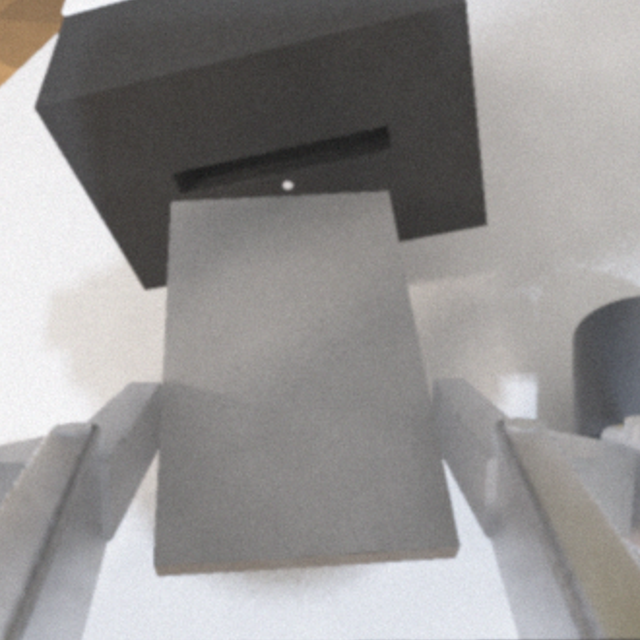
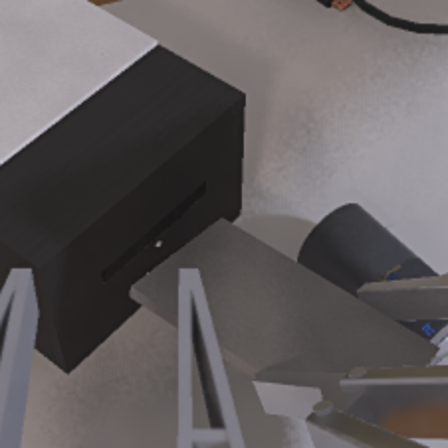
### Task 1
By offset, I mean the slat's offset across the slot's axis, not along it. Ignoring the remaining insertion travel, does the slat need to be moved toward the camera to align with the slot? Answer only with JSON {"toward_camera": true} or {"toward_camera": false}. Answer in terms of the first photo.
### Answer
{"toward_camera": true}
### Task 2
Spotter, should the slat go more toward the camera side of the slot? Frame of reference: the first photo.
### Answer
Yes
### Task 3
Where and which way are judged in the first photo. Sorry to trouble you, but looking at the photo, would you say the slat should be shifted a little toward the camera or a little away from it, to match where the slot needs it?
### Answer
toward
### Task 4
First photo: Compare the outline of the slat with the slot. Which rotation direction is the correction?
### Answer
Counterclockwise
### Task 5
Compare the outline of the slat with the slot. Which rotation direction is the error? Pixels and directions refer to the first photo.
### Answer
Clockwise
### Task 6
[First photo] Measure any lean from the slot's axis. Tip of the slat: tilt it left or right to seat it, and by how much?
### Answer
Right by 3°
